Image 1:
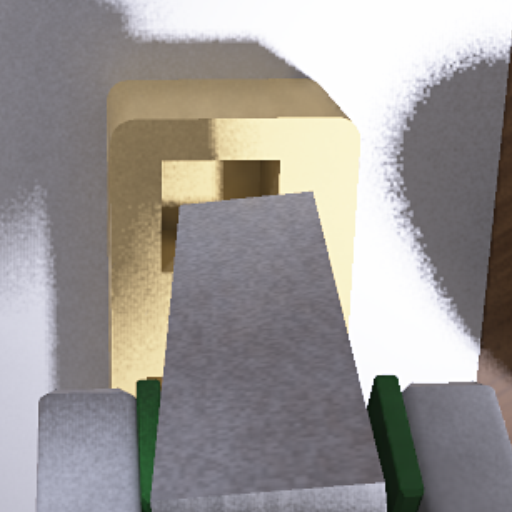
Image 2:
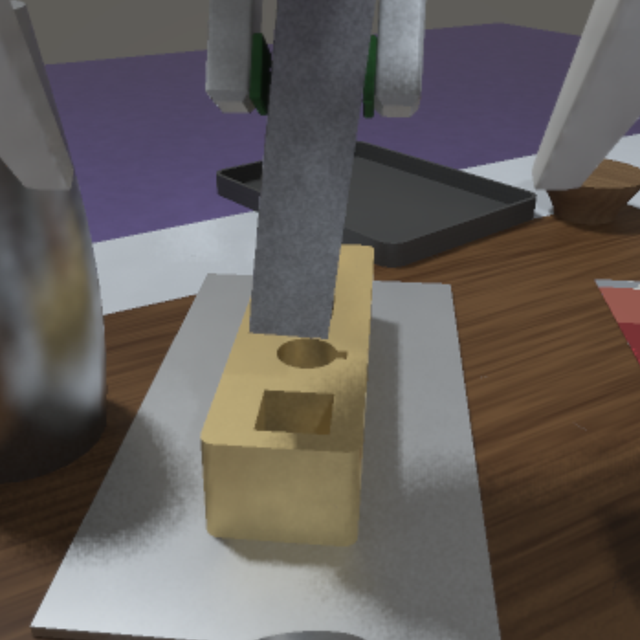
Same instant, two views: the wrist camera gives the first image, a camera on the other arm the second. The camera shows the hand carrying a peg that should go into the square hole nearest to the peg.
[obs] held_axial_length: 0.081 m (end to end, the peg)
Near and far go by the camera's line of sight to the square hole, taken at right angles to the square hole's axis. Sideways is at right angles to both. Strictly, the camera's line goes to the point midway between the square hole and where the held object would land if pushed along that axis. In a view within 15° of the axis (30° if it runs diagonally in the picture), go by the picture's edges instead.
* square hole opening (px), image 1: (219, 216)
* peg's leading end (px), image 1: (252, 260)
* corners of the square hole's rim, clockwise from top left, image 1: (161, 161), (280, 159), (275, 270), (160, 272)
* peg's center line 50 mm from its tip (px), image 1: (264, 418)
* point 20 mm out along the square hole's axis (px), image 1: (233, 256)
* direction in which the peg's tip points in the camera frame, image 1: [0.07, -0.33, 0.94]
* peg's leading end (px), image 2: (287, 317)
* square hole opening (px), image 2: (295, 411)
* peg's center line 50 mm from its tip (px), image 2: (309, 125)
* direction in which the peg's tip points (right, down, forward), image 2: [-0.11, 0.87, 0.47]
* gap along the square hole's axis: 31.1 mm
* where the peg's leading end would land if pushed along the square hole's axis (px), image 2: (288, 418)
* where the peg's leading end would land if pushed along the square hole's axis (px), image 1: (229, 197)
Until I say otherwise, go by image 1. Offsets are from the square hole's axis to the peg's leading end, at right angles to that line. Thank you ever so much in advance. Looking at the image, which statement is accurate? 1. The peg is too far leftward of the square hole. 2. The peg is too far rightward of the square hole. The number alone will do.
2
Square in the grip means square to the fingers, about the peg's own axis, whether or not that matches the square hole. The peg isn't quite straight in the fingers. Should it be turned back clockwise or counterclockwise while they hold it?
It should be turned back clockwise, 8 degrees.
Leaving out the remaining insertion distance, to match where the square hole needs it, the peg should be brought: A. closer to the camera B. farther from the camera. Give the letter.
B
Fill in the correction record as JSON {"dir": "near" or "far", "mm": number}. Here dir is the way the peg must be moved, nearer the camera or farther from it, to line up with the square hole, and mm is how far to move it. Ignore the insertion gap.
{"dir": "far", "mm": 2.8}
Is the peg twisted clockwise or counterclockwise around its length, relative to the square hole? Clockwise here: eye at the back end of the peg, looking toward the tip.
counterclockwise
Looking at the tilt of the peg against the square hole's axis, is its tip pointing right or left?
right
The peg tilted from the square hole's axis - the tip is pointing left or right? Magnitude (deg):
right, 6°
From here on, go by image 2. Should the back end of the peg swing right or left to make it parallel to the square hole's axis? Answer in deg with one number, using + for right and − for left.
-6
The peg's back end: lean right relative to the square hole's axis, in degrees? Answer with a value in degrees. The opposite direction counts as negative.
6
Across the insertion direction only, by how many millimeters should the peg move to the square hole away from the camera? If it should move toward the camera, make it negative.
+3.3 mm
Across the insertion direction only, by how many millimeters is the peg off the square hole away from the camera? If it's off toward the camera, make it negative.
-3.3 mm
